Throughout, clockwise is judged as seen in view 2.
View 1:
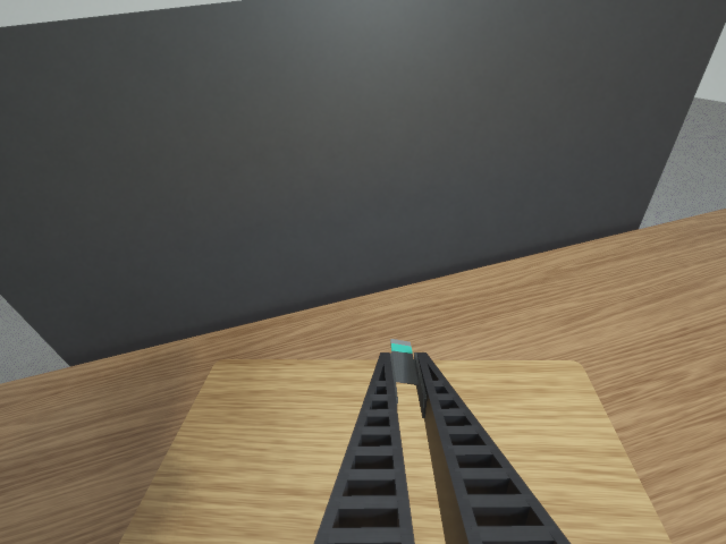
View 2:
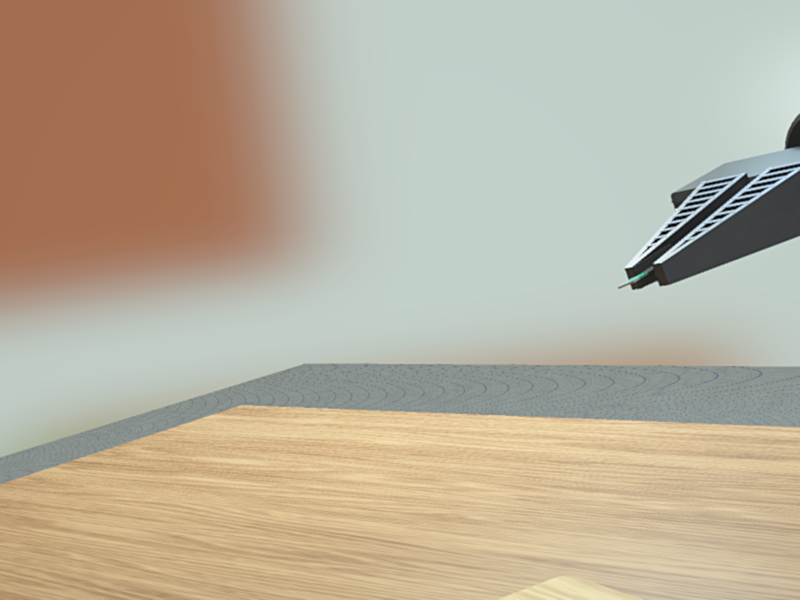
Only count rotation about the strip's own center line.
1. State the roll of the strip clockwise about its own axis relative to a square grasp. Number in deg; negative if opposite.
-12
